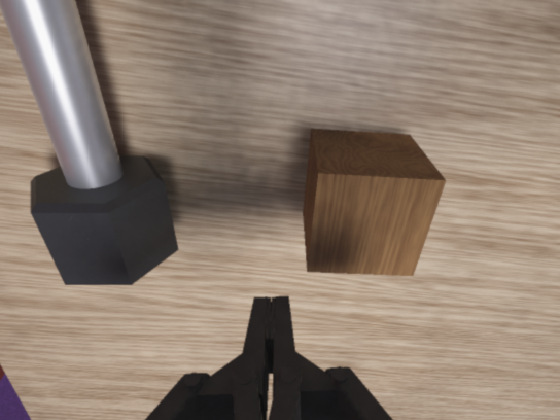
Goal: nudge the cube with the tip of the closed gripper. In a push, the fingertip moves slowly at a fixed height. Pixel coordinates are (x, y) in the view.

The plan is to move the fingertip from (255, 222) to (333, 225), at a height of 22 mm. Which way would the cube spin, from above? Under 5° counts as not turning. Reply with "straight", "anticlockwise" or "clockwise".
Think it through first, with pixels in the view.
In the view, it goes mostly right.
The center of mass is at (360, 200). Projected to the push's height, it's at (359, 196).
The push's line passes below the center of mass.
Pushing right, below the center of mass, turns it counterclockwise.
Answer: anticlockwise
